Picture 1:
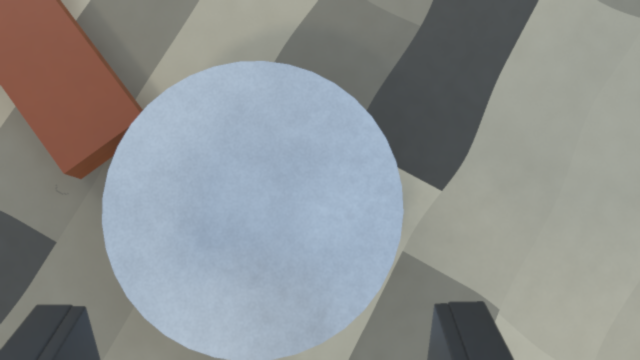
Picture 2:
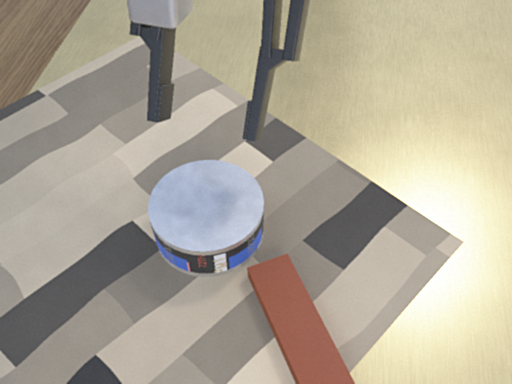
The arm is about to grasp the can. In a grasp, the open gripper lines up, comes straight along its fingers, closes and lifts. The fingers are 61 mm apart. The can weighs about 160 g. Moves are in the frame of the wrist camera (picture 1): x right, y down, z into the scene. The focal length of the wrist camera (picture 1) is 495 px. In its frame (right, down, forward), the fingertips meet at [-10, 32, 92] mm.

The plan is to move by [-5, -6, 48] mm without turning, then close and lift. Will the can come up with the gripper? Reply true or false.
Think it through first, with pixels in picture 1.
Open fingertips: [159, 270] and [374, 269]
Their height above the table: 32 mm
Way in: a finger hits the can at [151, 323].
Answer: false

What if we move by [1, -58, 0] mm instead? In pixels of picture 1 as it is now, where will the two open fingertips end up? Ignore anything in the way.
[103, 42] and [430, 41]
